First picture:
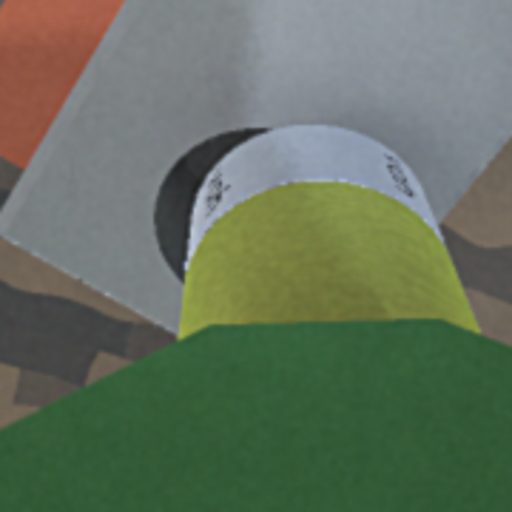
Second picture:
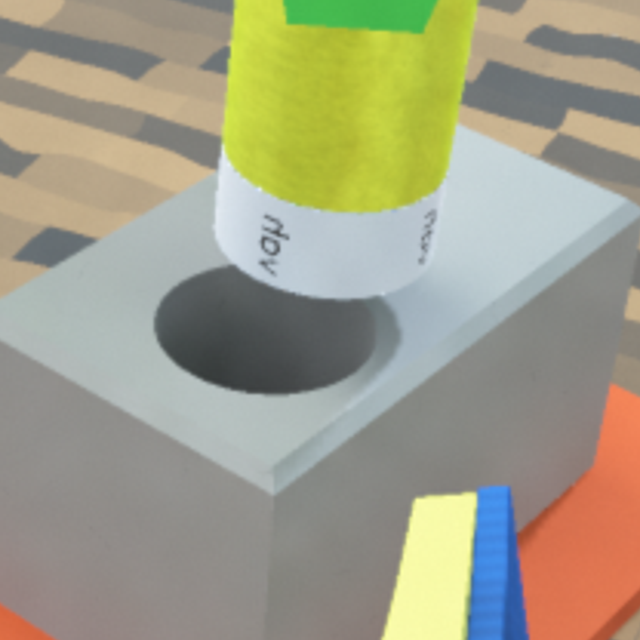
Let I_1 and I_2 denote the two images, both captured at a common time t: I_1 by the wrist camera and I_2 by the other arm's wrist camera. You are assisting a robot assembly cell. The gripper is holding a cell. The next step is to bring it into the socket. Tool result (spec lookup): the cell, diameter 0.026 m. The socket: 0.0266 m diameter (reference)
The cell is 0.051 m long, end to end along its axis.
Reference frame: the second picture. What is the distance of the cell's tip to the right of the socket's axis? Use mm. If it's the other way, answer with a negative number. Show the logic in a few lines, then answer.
Tip at [324, 237], socket at [266, 326]
Gap along the axis ≈ 9.6 mm
Pushed straight in, it lands at [318, 304]
Its miss has a component of 50.7 px to the right
Scale that way ≈ 8.36 px/mm
Offset = 50.7 / 8.36 = 6.1 mm
Answer: 6.1
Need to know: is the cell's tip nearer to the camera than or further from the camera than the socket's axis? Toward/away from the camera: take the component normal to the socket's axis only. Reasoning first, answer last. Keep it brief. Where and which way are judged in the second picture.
The second picture: tip at [324, 237], socket at [266, 326]
The first picture: tip at [309, 231], socket at [259, 225]
Let g be the gap along the axis, d the offset away from the second picture's camera, and s the offset to the right in the second picture
s ≈ 6.1 mm
In the second picture it looks 10.8 mm out along the axis: 0.81 g + 0.58 d - 0.01 s = 10.8
In the first picture it looks 0.2 mm out along the axis: 0.54 g - 0.83 d - 0.09 s = 0.2
Solving: g = 9.6 mm, d = 5.3 mm
Answer: Further
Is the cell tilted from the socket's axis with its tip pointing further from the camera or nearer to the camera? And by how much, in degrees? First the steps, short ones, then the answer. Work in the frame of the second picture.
If it were straight, the cell would be seen about 57° from end-on
It's seen about 57° from end-on
Its tail end leans 57 - 57 = 0°
Answer: 0 degrees
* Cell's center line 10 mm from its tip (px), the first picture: [317, 289]
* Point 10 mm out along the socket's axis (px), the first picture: [257, 275]
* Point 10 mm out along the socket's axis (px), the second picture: [270, 256]
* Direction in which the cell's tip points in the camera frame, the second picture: [-0.10, 0.77, 0.63]
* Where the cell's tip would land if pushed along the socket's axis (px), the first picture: [306, 185]
